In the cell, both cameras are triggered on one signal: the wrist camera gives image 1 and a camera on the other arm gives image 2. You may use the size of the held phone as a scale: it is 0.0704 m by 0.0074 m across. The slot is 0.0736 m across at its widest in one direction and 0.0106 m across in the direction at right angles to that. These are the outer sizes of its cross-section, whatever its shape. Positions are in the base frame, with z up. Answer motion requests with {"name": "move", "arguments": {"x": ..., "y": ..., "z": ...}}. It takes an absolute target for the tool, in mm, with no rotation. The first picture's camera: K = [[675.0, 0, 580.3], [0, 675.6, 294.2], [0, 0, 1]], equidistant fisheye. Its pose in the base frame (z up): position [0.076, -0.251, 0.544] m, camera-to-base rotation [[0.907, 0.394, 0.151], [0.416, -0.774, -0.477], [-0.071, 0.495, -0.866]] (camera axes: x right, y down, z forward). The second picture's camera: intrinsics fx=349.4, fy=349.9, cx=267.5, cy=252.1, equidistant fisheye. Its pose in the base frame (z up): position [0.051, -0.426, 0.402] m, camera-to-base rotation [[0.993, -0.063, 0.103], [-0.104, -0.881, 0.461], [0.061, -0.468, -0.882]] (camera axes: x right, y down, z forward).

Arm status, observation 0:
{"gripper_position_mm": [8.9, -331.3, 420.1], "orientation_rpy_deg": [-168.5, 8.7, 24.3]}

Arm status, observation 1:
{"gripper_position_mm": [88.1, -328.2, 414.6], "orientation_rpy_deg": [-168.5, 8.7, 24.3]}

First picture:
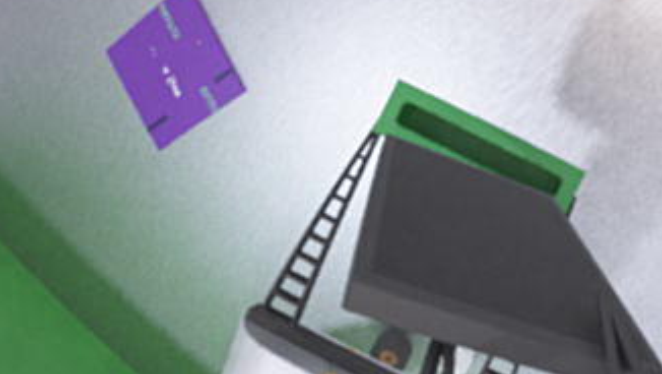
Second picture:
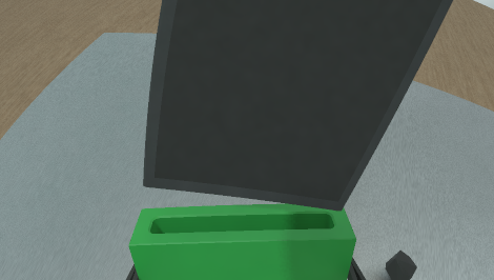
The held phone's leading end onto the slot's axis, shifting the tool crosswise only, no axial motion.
{"name": "move", "arguments": {"x": 86.4, "y": -319.5, "z": 411.4}}
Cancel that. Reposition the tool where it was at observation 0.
{"name": "move", "arguments": {"x": 8.9, "y": -331.3, "z": 420.1}}
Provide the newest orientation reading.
[-168.5, 8.7, 24.3]
